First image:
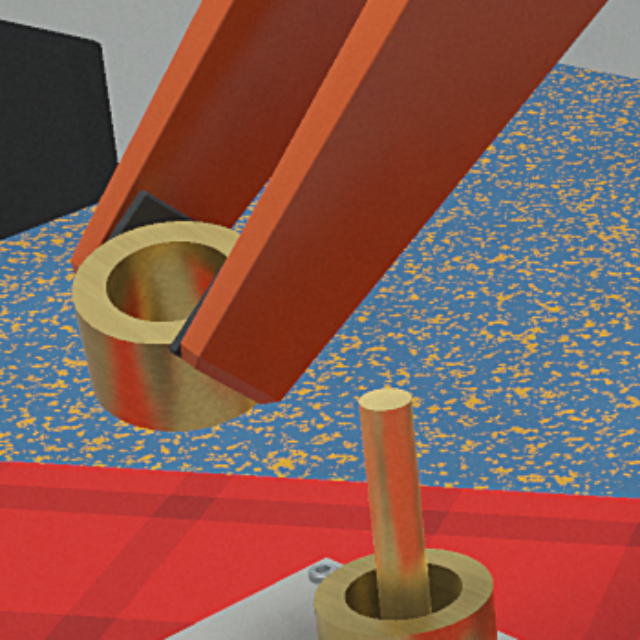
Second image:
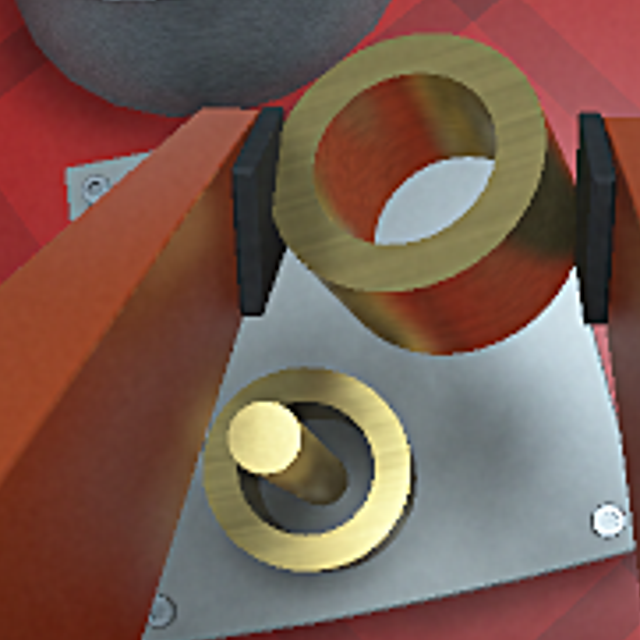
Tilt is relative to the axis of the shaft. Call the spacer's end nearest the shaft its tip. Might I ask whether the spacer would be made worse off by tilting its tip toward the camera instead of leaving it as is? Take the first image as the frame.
No
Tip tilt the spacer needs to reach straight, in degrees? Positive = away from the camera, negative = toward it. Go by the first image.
-18°
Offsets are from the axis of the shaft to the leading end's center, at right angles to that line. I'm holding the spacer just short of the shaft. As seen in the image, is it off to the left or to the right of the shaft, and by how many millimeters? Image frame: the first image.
To the left, 29 mm
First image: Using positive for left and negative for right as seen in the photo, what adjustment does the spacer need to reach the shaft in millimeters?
-29 mm
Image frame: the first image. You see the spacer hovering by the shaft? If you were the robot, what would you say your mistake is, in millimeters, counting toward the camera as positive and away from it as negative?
-9 mm
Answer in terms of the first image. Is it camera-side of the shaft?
No.
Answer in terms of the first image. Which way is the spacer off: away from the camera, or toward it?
away
